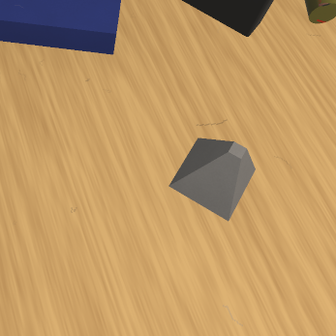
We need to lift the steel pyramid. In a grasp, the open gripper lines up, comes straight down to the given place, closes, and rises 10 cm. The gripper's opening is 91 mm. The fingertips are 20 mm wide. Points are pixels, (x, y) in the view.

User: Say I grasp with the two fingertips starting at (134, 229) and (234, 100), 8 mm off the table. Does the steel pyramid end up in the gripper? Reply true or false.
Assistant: true
